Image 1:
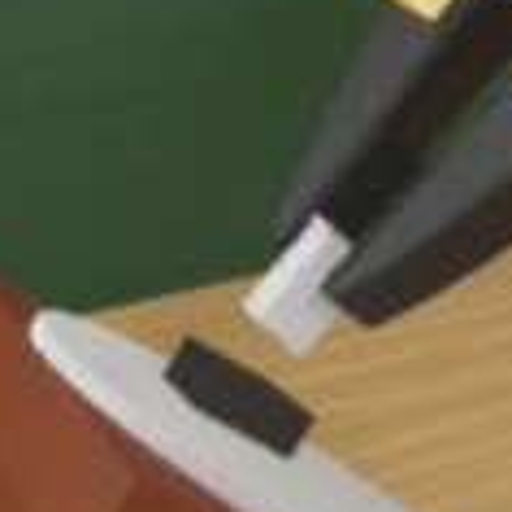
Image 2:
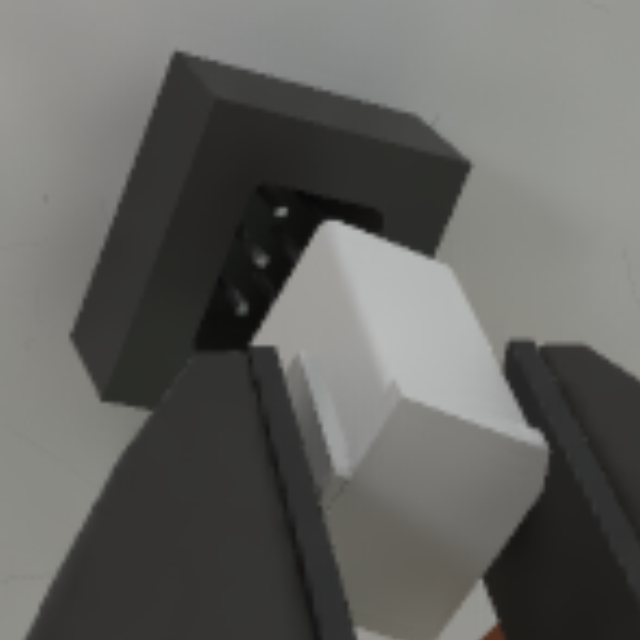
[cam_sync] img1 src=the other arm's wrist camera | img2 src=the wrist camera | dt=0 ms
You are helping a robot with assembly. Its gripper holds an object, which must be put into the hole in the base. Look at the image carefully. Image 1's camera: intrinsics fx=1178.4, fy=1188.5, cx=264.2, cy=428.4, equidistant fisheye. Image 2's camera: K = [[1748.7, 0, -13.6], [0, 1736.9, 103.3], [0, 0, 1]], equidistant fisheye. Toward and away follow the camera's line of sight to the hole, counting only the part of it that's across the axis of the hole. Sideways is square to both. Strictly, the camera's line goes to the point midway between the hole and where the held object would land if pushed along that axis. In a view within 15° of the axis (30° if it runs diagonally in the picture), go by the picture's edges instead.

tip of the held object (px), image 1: (271, 330)
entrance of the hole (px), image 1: (251, 374)
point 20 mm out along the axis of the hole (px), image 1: (301, 294)
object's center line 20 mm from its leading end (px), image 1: (333, 259)
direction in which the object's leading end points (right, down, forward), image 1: [-0.66, 0.73, 0.18]
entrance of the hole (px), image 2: (289, 283)
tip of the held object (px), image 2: (343, 323)
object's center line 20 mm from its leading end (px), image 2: (401, 485)
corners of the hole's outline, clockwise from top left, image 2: (256, 179), (389, 211), (319, 379), (188, 353)
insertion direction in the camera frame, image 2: [-0.18, -0.34, 0.92]
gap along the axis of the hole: 10.2 mm
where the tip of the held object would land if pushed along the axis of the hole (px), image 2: (295, 263)
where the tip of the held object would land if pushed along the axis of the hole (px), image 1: (245, 371)
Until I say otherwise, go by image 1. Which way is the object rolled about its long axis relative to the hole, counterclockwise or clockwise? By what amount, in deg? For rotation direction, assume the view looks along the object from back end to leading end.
clockwise, 5.6°
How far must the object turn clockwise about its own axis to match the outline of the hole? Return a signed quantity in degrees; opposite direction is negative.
-5.6
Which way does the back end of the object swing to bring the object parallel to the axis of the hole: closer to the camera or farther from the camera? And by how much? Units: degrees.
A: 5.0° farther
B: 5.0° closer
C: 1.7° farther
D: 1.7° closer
A
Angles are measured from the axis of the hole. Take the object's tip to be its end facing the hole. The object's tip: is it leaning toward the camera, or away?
away
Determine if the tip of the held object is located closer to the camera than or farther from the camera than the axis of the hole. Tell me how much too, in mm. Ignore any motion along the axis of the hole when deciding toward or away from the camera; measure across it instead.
closer, 1.0 mm
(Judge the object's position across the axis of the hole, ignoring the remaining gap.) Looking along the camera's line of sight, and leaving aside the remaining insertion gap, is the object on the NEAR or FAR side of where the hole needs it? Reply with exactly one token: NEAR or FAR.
NEAR
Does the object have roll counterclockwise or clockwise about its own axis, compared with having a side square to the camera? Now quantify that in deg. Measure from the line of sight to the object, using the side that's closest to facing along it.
Hard to tell from this view: probably between 15.0° counterclockwise and 46.0° counterclockwise. I'd look again from closer, or from another side.
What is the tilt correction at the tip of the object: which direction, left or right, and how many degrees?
Right, 9.3°
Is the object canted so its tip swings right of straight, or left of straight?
Left
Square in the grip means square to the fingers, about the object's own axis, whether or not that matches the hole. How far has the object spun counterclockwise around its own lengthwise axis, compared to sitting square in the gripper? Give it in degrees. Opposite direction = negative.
-23.7
